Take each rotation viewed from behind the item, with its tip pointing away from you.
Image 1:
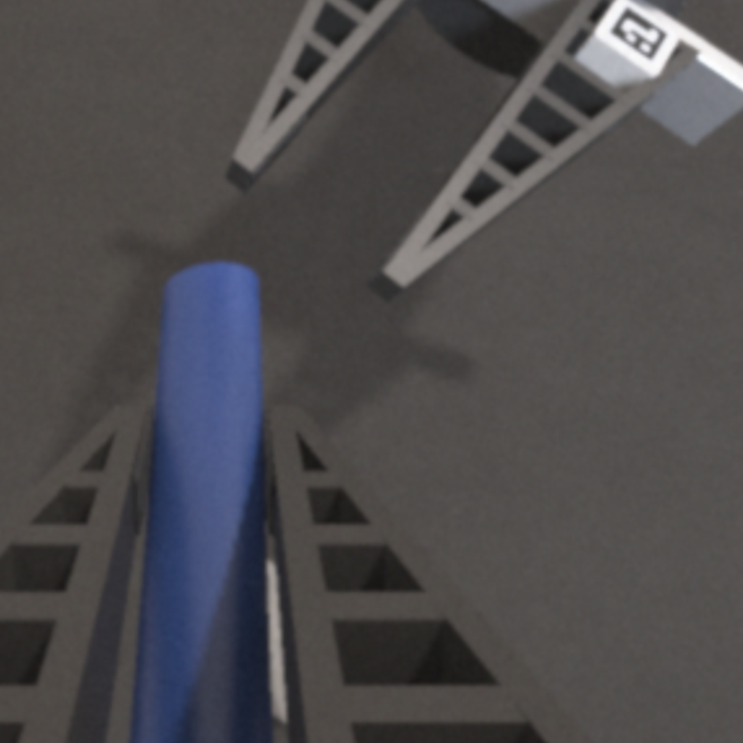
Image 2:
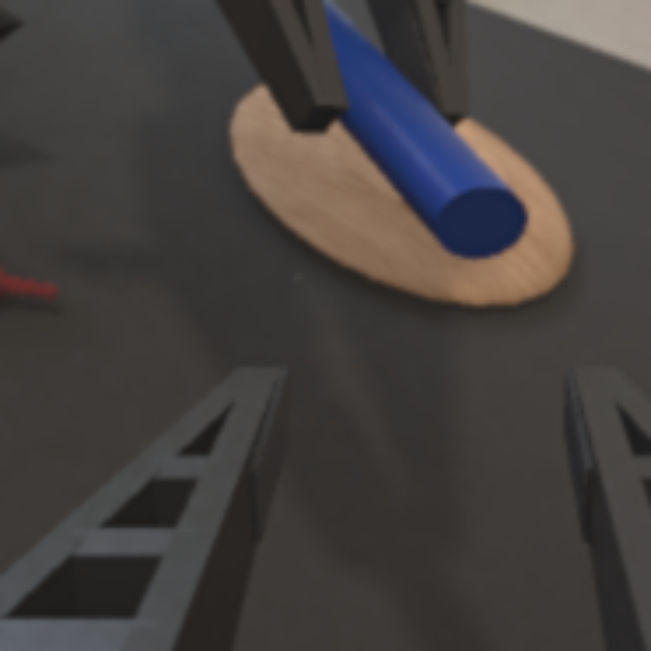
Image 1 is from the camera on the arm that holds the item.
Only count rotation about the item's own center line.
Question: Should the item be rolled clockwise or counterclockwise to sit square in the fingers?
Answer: Clockwise
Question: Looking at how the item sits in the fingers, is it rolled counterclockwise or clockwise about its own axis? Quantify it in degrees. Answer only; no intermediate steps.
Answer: 17° counterclockwise
